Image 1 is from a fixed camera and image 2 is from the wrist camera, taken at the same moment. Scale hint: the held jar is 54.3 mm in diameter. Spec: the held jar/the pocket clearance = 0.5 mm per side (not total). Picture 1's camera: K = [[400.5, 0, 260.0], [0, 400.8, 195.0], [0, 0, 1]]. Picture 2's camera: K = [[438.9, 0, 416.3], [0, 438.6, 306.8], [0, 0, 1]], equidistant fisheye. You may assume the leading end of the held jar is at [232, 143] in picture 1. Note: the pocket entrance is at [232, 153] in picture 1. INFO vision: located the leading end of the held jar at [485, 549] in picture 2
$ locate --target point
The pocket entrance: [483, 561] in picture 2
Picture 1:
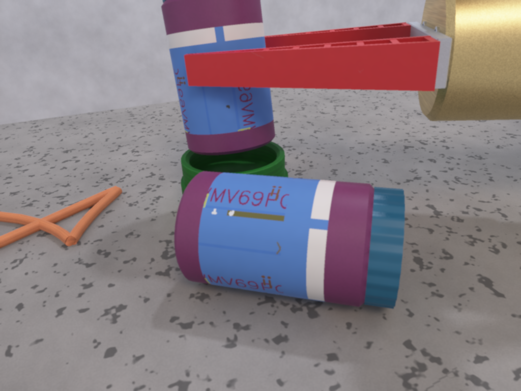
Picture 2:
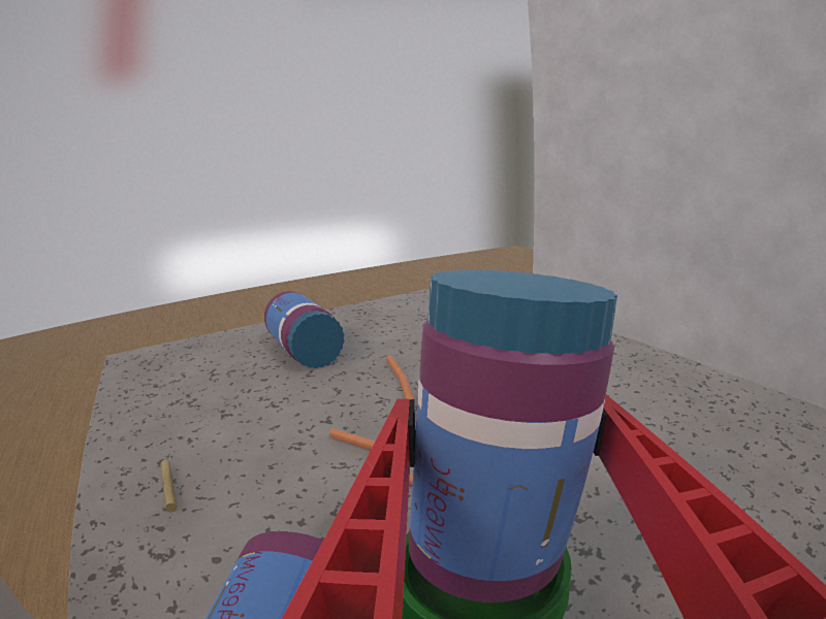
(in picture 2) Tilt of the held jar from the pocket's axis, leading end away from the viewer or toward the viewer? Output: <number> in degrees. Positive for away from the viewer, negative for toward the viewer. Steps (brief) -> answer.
If it were straight, the held jar would be seen about 41° from end-on
It's seen about 47° from end-on
Its rear end leans 47 - 41 = 6° away from the viewer, so its leading end points toward the viewer
Final answer: -6

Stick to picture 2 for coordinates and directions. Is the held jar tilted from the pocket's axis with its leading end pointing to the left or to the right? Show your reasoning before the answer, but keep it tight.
Leading end at [485, 549]
50 mm back along its center line: [506, 428]
If it were straight, that would be at [494, 437]
The difference has a component of 11.2 px to the right
At about 3.36 px/mm, that's 11.2 / 3.36 = 3.3 mm
Its rear end leans asin(3.3 / 50) = 4° that way, so its leading end points to the left
Final answer: Left

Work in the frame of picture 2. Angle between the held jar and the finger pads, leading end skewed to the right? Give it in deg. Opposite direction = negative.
-5

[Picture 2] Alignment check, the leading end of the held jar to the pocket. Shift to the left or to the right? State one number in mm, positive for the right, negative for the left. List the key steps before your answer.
Leading end at [485, 549], pocket at [483, 561]
Gap along the axis ≈ 6.9 mm
Pushed straight in, it lands at [484, 561]
Its miss has a component of 0.5 px to the right
Scale that way ≈ 2.75 px/mm
Offset = 0.5 / 2.75 = 0.2 mm
Final answer: -0.2

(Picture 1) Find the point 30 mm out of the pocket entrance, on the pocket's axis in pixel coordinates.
[229, 106]

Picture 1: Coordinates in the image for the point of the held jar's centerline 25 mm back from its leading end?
[226, 102]

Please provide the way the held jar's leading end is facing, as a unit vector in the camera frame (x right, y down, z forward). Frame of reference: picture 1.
[0.12, 0.93, 0.36]

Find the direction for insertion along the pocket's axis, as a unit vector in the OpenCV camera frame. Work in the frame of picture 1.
[0.04, 0.89, 0.45]

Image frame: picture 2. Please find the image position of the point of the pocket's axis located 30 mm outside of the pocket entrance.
[488, 504]

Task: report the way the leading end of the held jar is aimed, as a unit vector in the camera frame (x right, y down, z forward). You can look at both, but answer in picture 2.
[-0.06, 0.98, 0.21]

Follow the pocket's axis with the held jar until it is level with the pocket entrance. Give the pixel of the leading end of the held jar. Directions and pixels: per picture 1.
[233, 153]
